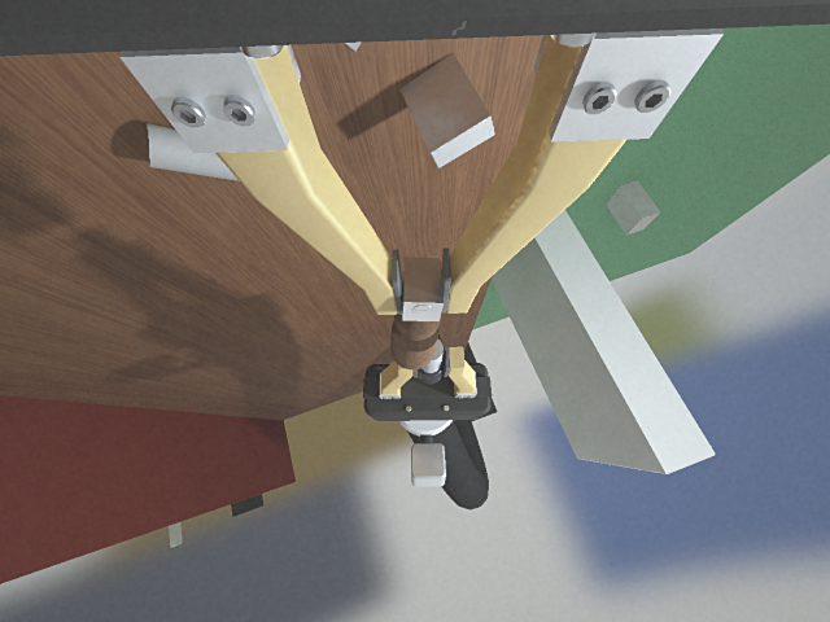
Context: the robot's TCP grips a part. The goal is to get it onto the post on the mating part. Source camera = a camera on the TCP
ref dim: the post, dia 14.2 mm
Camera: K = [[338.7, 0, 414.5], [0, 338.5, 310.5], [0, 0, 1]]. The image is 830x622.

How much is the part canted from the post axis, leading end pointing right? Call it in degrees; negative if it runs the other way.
-6
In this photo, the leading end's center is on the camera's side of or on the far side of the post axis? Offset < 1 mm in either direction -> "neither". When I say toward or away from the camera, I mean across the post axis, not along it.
Camera's side
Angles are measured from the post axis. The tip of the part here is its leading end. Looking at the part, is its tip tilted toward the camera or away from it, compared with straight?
toward
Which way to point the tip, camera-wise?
Away from the camera.
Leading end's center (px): (412, 350)
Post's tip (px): (431, 348)
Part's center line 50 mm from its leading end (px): (420, 297)
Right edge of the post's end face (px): (443, 348)
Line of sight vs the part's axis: 26°
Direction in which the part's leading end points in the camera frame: [-0.07, 0.54, 0.84]
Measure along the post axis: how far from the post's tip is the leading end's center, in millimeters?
Can't tell exactly from this far: probably 4 to 25 mm. A closer look would help.
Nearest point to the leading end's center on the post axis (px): (431, 342)
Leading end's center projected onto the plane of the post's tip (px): (412, 355)
